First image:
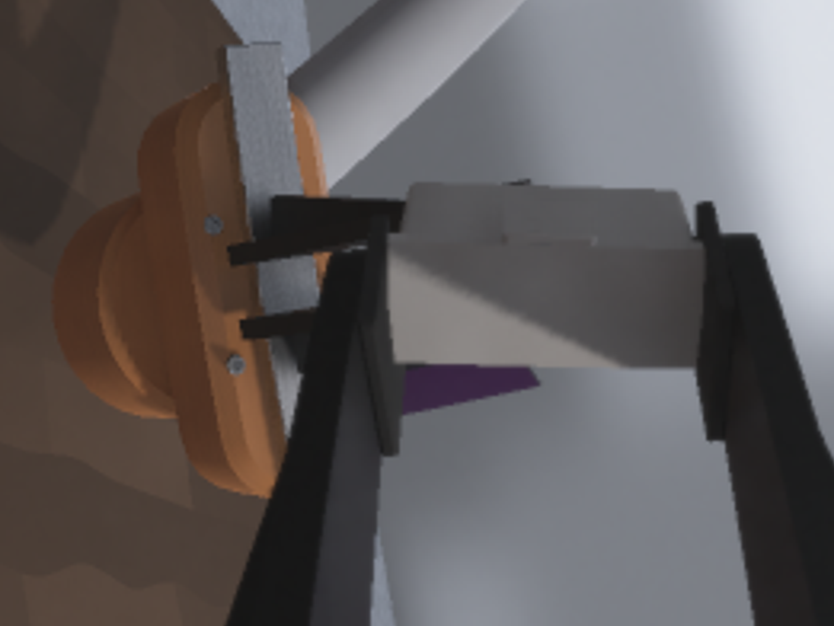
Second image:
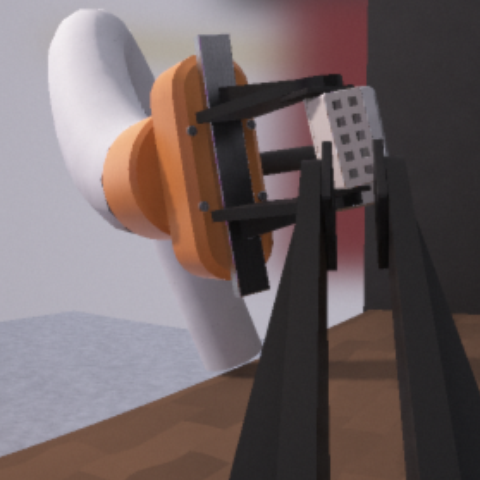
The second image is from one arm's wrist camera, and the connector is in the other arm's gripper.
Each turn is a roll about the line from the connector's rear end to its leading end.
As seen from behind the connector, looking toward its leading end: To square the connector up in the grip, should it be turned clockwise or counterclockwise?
counterclockwise
